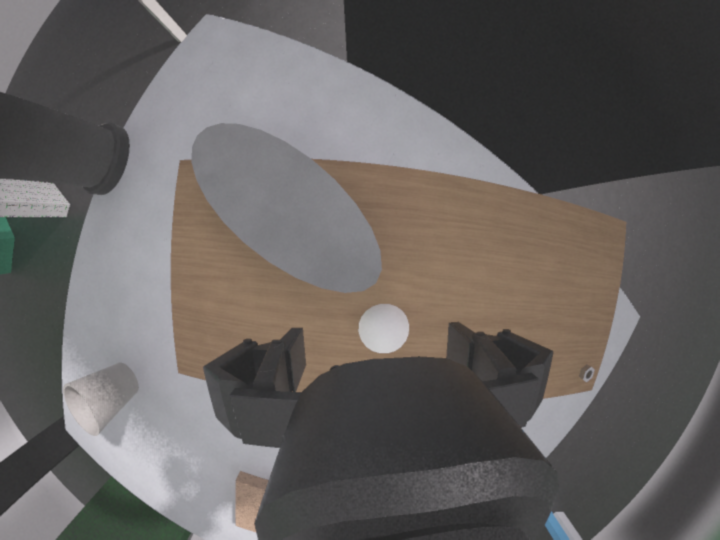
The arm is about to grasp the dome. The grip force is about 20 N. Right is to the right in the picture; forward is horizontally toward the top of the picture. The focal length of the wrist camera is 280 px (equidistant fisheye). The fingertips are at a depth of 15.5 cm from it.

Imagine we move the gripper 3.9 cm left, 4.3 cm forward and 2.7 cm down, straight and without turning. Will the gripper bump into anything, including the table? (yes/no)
no
